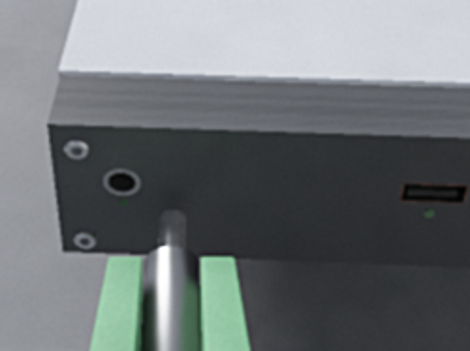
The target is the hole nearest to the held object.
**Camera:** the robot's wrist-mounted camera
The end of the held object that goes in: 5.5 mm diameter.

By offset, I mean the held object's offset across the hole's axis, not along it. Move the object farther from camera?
No

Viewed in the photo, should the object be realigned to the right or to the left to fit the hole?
Left

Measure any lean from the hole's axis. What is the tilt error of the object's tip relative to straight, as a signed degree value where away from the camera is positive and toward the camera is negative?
-3°

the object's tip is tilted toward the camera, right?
yes

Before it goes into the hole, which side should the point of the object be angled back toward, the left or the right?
It should be angled back toward the right.
